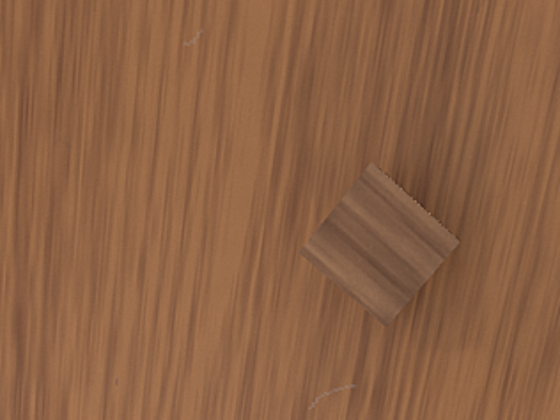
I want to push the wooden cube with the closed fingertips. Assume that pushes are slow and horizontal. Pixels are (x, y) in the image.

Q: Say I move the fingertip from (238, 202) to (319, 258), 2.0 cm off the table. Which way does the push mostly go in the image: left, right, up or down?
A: right

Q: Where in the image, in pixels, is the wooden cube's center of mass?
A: (385, 245)

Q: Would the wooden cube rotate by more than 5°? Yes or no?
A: Yes
